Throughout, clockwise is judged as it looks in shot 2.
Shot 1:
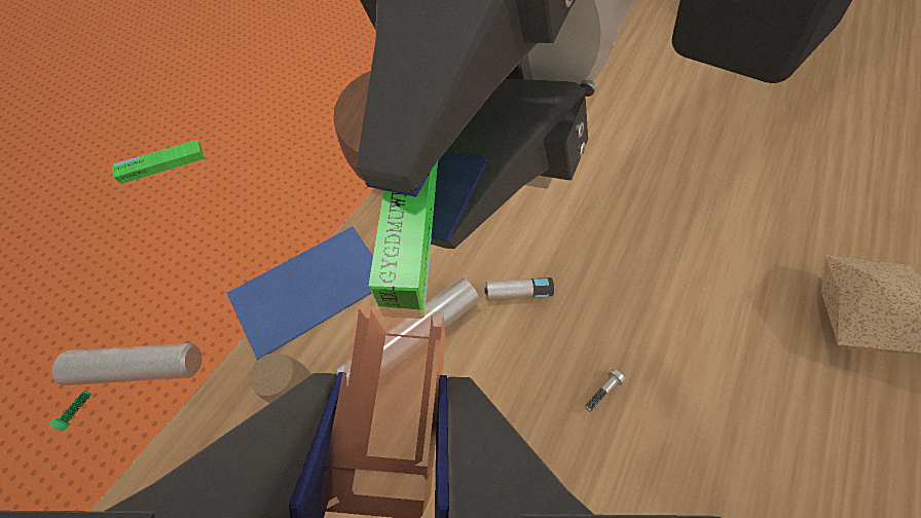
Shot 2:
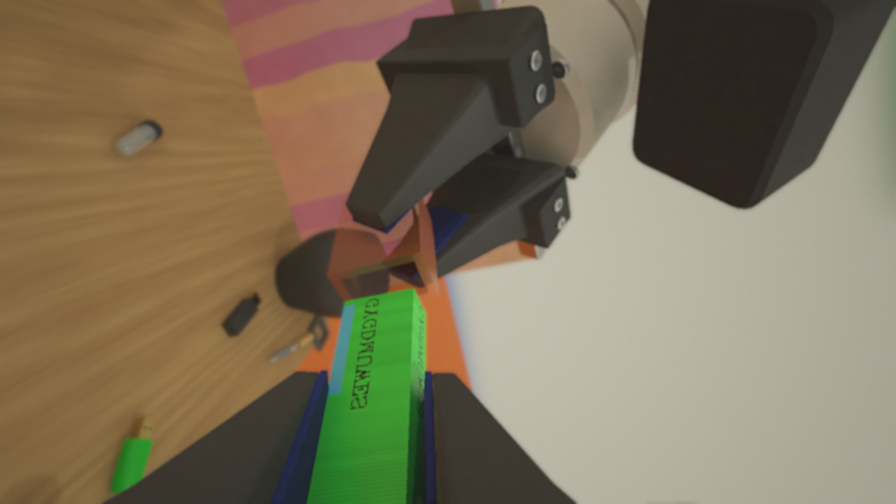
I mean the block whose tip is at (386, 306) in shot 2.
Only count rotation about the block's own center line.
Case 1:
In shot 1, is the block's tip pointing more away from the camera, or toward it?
Toward
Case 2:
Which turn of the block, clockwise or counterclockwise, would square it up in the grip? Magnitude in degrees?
19 deg clockwise
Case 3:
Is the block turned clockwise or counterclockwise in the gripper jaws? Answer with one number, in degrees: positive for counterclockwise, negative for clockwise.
+19
